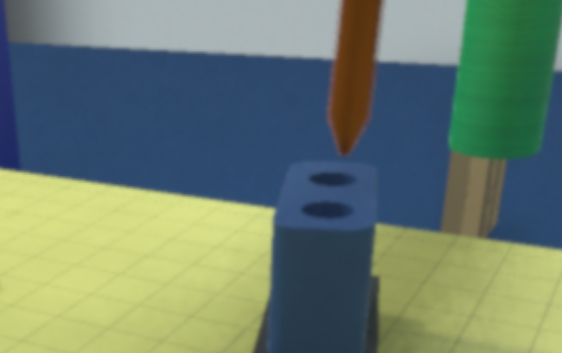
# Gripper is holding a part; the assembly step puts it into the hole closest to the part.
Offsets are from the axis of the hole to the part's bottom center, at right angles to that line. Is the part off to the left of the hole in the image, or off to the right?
It's off to the right.
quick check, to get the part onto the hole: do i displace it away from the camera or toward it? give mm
toward the camera, 5.8 mm
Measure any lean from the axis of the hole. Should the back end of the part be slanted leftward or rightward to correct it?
It should be slanted leftward.
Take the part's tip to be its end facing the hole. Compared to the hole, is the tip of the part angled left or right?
Left.
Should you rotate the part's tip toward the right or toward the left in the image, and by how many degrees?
Toward the right, 2°
